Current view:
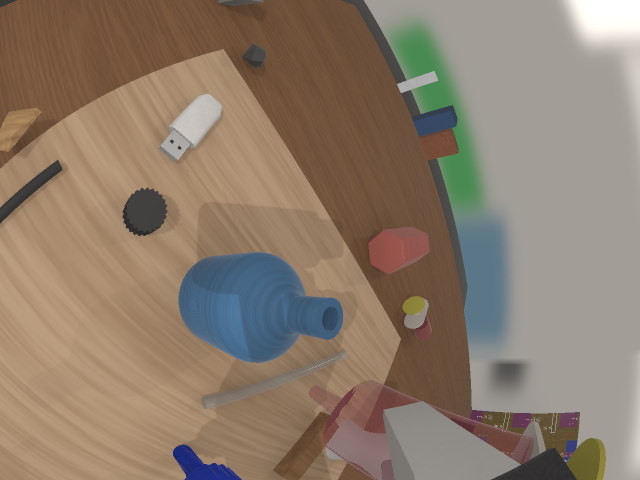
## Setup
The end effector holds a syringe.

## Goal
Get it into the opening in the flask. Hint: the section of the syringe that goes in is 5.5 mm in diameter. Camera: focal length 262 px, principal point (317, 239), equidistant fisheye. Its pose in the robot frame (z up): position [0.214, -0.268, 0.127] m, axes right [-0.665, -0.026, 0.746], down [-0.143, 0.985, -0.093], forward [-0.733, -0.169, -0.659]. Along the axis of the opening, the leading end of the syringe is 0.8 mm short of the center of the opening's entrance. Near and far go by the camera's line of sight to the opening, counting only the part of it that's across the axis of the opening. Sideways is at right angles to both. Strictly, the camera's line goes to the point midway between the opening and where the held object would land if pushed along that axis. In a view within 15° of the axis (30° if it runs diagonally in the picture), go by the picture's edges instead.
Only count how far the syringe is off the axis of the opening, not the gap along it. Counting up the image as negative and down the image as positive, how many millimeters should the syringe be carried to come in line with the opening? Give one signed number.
-24 mm
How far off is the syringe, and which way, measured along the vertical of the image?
24 mm toward the bottom
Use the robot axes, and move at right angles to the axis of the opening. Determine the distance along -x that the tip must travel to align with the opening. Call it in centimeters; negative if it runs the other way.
+0.8
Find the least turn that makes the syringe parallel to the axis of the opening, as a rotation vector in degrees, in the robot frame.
[11, -4, 0]
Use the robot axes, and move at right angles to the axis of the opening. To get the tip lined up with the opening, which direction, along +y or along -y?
-y
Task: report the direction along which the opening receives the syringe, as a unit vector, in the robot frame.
[0.00, 0.00, -1.00]
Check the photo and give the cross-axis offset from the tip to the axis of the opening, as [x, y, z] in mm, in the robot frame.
[-7.7, -22.4, 0.0]
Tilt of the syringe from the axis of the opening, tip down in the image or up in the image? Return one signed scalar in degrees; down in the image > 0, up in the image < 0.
-11
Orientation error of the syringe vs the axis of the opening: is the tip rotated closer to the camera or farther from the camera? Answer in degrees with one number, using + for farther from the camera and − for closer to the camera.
+1
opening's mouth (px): (330, 318)
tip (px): (314, 391)
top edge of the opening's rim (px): (333, 306)
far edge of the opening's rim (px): (337, 321)
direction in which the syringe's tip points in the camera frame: [-0.68, -0.08, 0.73]
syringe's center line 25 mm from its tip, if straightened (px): (387, 414)
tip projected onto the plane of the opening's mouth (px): (312, 390)
